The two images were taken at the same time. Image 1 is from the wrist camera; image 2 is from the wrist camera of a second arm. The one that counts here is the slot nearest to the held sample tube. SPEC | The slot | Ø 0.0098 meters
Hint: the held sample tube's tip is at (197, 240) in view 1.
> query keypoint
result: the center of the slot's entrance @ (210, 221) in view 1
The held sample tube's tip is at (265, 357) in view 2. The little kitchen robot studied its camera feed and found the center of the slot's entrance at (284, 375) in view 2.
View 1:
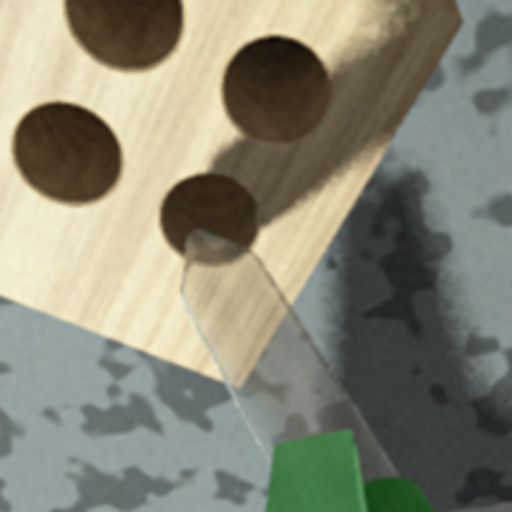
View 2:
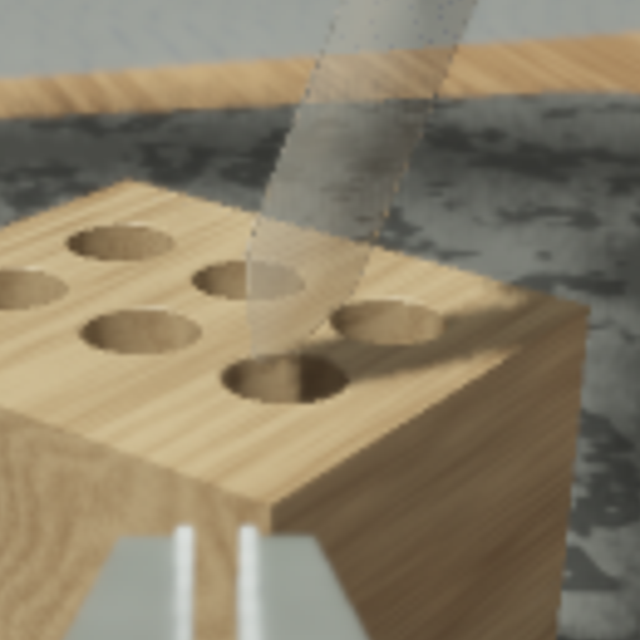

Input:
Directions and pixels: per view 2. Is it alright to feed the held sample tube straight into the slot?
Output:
No. Swing the held sample tube's back end 18° left and 5° farther from the camera, pivoting on its tip. Shift the held sample tube 1.5 mm right and 0.7 mm farther from the camera. Then guide it straight in.
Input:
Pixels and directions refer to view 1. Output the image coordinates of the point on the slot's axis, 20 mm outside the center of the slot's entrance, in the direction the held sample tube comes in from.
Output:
(213, 347)
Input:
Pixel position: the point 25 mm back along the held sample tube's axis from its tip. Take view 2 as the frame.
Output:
(384, 59)
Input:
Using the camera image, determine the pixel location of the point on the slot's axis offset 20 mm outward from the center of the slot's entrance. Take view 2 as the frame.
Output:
(291, 121)
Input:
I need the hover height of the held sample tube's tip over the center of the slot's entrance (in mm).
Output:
1.8 mm
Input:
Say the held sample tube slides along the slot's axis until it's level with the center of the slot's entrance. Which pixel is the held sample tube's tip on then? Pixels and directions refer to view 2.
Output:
(264, 379)
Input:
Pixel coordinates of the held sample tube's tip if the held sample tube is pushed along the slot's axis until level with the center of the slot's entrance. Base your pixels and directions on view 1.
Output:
(197, 230)
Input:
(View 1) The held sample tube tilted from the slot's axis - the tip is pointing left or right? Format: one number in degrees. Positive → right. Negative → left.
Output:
-19
